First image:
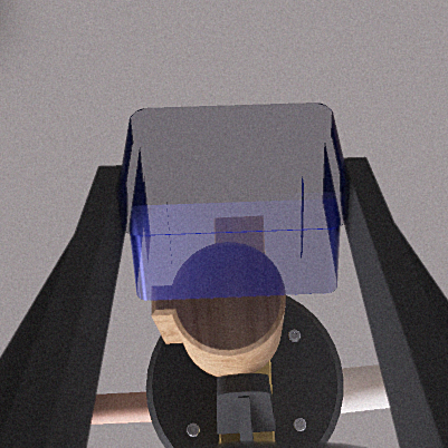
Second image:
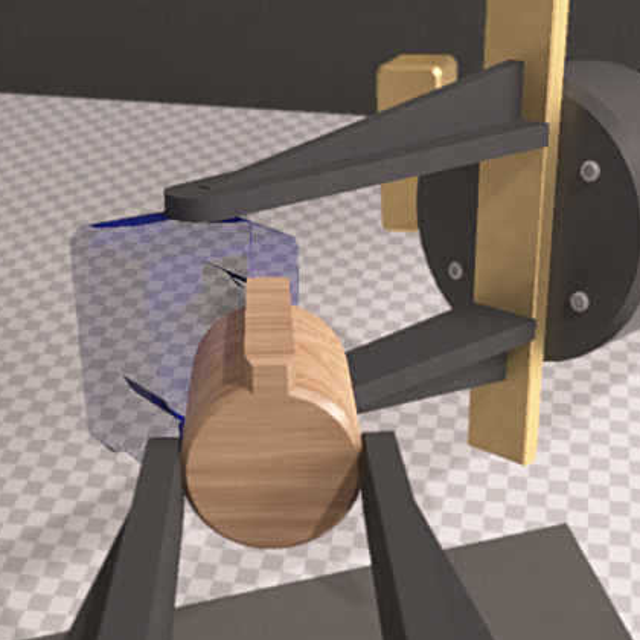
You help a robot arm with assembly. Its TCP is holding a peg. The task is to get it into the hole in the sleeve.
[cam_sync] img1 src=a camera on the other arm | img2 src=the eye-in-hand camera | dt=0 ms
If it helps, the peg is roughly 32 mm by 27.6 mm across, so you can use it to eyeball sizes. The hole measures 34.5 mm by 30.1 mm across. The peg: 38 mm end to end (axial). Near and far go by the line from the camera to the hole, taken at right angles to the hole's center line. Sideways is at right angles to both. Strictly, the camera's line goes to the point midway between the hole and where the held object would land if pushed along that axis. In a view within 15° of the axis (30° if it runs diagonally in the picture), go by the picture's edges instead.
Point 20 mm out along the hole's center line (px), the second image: (290, 389)
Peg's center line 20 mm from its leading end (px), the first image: (230, 314)
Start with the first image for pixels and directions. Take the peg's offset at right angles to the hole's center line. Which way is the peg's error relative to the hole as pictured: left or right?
Left
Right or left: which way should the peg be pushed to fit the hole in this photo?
It should be pushed to the right.
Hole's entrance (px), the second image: (229, 357)
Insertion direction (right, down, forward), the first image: [-0.01, -0.84, -0.54]
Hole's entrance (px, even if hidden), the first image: (236, 247)
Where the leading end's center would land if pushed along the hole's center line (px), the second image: (220, 348)
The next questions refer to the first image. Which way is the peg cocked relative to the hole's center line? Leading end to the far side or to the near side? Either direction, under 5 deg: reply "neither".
Near side
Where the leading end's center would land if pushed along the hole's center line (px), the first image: (225, 242)
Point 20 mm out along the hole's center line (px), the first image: (238, 312)
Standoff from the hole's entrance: 17 mm
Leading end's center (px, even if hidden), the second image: (270, 374)
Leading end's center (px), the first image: (227, 296)
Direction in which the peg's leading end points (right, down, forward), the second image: [-0.07, -0.41, 0.91]
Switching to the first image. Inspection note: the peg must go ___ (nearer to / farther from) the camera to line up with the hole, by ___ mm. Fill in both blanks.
Nearer to, 2 mm
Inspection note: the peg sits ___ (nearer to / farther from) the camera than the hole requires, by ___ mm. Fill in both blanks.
Farther from, 2 mm
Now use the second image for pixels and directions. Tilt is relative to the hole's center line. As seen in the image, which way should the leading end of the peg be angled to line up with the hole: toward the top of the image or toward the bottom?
bottom
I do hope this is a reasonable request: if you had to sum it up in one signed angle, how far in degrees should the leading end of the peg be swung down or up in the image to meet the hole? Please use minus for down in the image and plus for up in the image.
-19.6°
